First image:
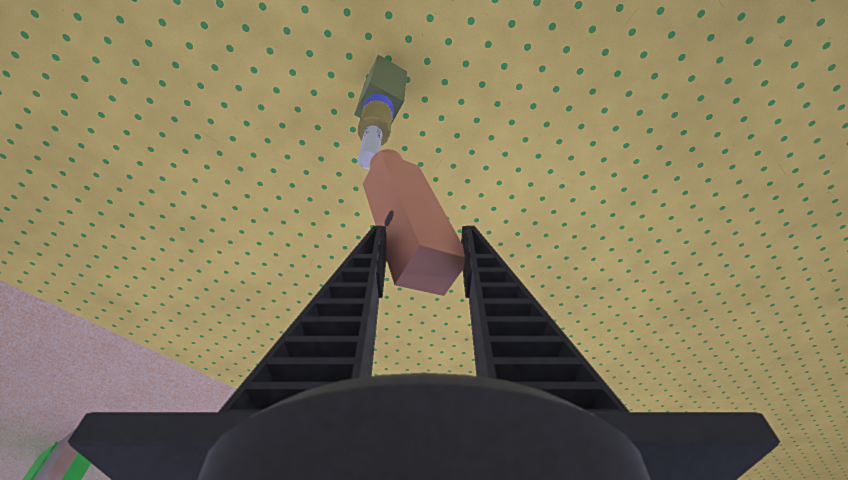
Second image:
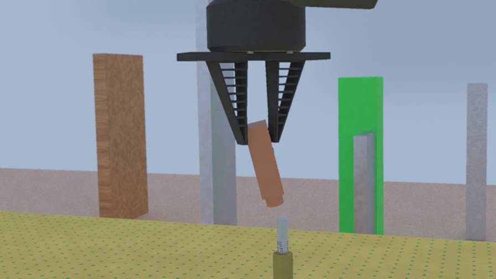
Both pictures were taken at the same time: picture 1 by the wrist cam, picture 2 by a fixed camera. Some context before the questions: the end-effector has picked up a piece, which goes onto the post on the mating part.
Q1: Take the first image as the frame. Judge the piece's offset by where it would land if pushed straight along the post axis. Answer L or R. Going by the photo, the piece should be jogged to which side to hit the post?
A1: L
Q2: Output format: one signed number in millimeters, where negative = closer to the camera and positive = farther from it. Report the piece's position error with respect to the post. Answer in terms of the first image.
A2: -8
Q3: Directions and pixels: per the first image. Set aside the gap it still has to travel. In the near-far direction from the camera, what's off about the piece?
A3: It's too near the camera.
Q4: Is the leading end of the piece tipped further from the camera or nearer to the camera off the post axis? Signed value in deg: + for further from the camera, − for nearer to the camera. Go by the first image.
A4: 4
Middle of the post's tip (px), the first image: (367, 162)
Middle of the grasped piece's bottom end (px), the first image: (386, 164)
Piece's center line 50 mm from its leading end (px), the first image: (417, 237)
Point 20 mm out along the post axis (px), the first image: (362, 186)
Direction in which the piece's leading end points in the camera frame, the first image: [-0.27, -0.60, 0.75]
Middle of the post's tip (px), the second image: (282, 216)
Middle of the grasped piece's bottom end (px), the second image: (275, 203)
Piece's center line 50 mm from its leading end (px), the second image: (260, 144)
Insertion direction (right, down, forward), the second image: [0.02, 1.00, 0.09]
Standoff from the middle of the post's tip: 13 mm
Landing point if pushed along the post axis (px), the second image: (275, 219)
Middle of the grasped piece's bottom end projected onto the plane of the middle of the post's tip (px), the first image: (388, 150)
